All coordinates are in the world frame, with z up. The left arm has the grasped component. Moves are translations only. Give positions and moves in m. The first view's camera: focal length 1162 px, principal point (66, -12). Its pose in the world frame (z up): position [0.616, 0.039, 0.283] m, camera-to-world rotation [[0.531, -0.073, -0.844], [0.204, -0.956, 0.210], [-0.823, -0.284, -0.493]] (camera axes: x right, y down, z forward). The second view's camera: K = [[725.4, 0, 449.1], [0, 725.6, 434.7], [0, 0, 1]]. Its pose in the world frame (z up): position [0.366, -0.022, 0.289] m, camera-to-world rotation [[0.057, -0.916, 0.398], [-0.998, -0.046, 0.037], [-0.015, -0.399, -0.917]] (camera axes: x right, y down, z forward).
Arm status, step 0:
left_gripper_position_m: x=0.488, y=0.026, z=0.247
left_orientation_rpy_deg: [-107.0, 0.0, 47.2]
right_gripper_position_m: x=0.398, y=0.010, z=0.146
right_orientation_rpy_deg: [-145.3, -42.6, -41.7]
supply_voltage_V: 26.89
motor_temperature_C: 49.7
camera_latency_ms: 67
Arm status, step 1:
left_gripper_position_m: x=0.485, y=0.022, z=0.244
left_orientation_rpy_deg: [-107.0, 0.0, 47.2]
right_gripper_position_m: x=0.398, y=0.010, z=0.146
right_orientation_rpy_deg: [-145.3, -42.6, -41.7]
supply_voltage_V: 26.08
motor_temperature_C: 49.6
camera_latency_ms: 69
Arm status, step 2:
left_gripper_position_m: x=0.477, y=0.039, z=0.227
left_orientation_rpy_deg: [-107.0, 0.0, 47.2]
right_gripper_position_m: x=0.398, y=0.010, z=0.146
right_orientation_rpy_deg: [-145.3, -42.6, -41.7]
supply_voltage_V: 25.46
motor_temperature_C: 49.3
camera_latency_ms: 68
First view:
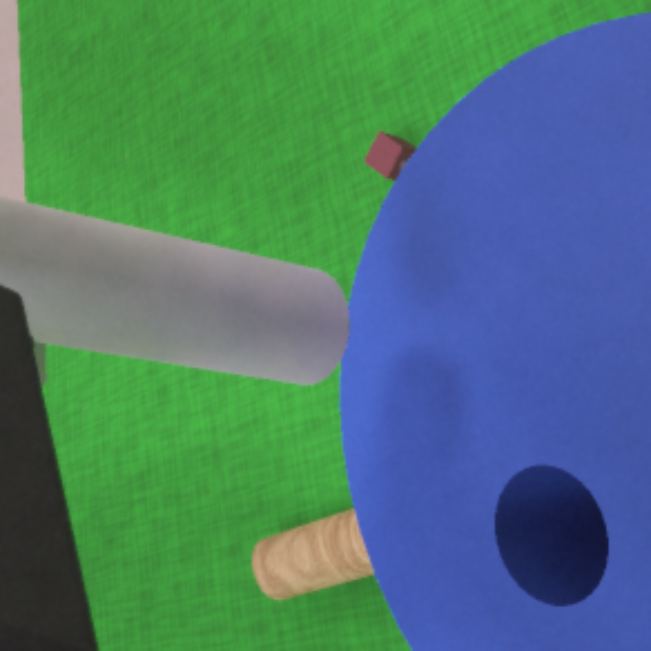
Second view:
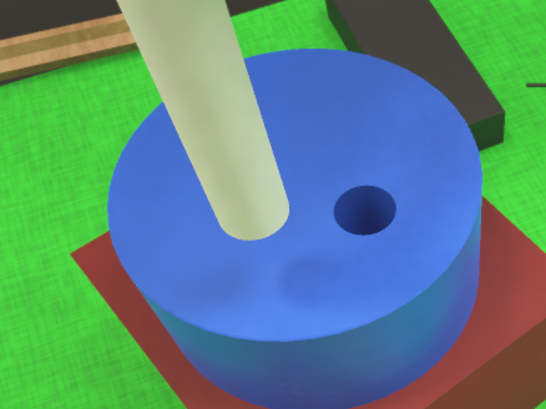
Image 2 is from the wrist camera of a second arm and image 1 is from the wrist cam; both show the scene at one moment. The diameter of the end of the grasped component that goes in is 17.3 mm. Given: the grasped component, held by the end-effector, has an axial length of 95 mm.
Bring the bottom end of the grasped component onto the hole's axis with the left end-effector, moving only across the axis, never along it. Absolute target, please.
x=0.502, y=0.018, z=0.227

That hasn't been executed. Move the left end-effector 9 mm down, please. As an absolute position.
x=0.477, y=0.039, z=0.218
